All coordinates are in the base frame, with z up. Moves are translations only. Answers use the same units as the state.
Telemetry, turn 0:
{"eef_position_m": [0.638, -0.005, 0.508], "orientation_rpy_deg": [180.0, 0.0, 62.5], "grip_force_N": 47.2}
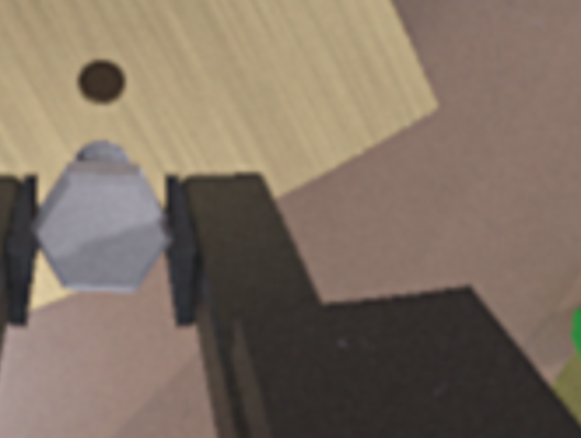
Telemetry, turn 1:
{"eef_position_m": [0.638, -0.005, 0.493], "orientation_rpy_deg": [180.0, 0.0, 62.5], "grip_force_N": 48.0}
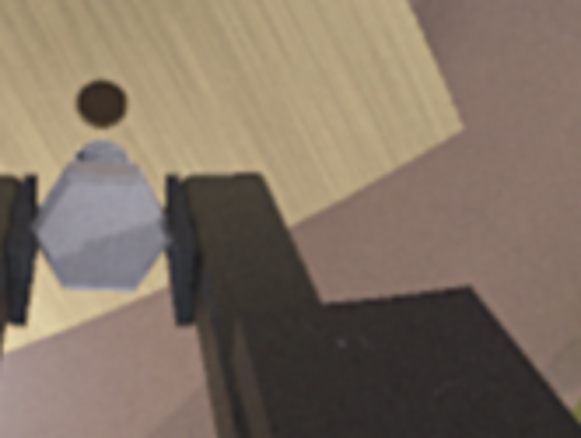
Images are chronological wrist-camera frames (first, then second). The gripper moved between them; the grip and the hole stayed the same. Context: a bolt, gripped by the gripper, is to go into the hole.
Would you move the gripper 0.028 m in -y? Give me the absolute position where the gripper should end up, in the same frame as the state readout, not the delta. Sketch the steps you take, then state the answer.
Now at [0.638, -0.005, 0.493]
Move by [0.000, -0.028, 0.000]
x: 0.638 + 0.000 = 0.638
y: -0.005 - 0.028 = -0.033
z: 0.493 + 0.000 = 0.493
So: [0.638, -0.033, 0.493]
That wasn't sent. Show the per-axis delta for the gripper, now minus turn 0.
[0.000, 0.000, -0.015]
